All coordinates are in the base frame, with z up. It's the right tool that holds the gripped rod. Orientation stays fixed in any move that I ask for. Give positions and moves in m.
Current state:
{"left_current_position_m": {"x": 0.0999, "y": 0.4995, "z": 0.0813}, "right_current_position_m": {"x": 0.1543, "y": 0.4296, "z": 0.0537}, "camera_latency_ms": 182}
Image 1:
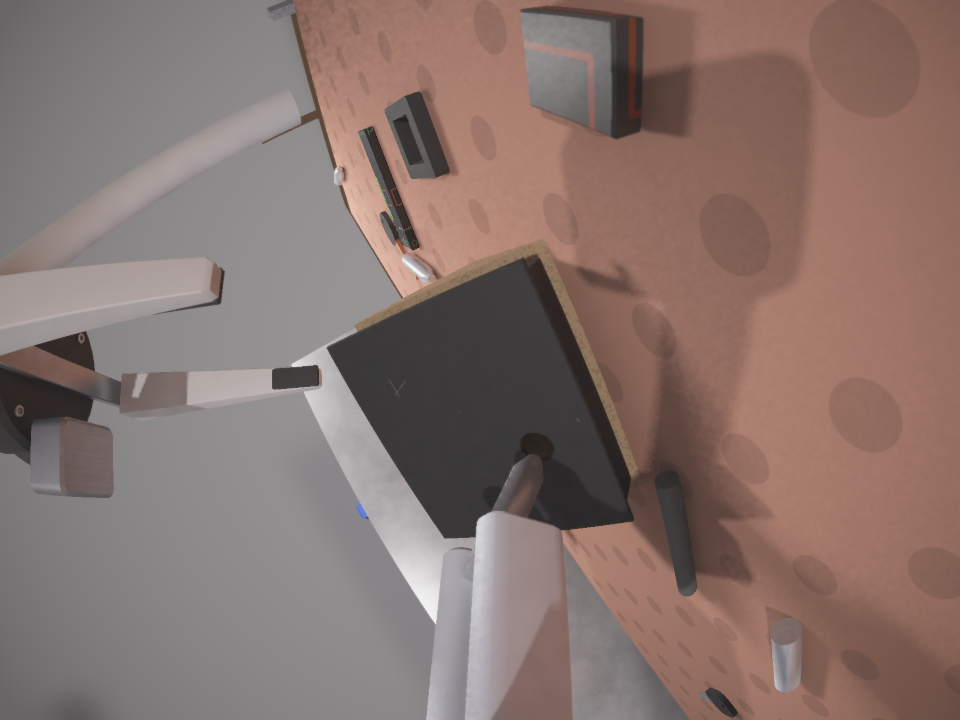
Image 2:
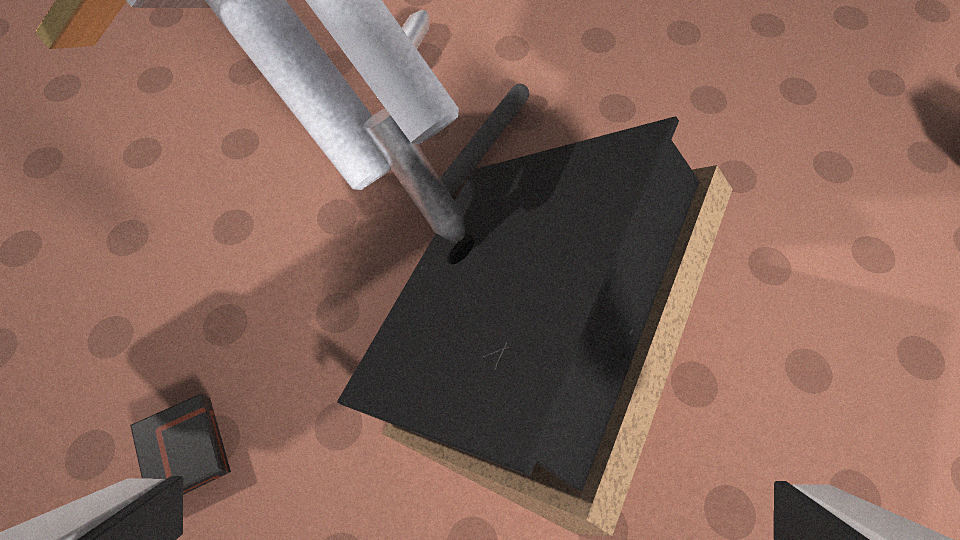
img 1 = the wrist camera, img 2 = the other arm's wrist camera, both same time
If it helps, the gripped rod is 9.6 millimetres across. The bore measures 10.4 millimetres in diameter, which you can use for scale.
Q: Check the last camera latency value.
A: 182 ms
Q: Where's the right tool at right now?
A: {"x": 0.1543, "y": 0.4296, "z": 0.0537}
